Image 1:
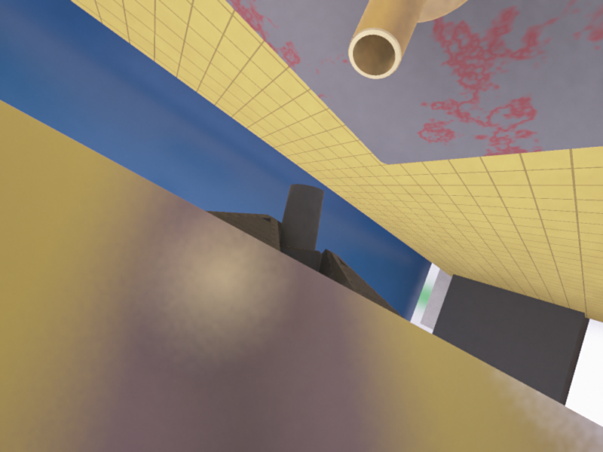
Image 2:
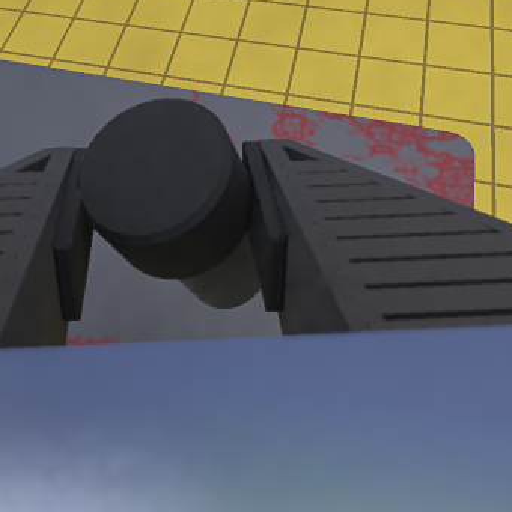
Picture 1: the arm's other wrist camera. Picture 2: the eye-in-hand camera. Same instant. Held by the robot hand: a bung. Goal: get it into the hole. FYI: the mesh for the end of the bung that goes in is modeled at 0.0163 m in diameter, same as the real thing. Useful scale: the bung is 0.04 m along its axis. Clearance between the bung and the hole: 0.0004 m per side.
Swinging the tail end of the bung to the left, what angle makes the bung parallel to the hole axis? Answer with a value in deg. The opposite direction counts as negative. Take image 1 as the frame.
13

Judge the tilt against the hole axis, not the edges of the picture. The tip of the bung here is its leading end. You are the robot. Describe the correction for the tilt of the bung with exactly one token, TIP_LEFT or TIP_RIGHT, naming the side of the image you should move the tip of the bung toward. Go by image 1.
TIP_RIGHT

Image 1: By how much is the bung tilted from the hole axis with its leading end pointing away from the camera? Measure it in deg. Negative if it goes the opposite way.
-2

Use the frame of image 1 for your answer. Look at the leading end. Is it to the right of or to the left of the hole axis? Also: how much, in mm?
Left, 2.7 mm

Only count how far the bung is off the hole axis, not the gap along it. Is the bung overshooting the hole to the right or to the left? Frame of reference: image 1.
left

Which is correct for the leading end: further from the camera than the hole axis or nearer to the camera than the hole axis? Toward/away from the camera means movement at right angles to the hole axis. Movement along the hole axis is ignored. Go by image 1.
Further
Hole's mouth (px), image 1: (373, 56)
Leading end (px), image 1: (307, 189)
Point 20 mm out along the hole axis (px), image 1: (354, 100)
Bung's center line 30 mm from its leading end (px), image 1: (294, 257)
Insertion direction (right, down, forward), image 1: [0.40, -0.91, 0.10]
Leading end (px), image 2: (226, 268)
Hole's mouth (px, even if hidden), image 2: (245, 420)
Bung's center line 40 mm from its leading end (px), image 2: (149, 164)
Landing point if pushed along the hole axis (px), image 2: (234, 356)
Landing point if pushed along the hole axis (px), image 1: (355, 81)

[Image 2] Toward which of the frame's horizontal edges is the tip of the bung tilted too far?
Toward the top edge

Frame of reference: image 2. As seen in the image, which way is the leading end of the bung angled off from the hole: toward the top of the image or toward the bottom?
top
